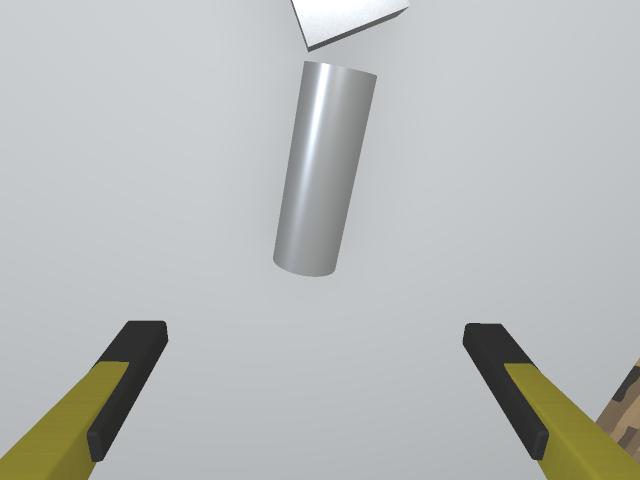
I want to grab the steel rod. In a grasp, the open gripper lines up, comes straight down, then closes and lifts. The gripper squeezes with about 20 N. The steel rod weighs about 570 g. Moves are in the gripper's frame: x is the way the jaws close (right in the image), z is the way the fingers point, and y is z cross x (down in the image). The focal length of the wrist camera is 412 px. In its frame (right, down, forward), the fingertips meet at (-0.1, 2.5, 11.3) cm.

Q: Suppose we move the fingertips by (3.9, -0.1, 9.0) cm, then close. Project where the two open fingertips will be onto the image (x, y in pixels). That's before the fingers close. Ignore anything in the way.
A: (309, 226) and (476, 229)

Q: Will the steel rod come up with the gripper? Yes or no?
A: No
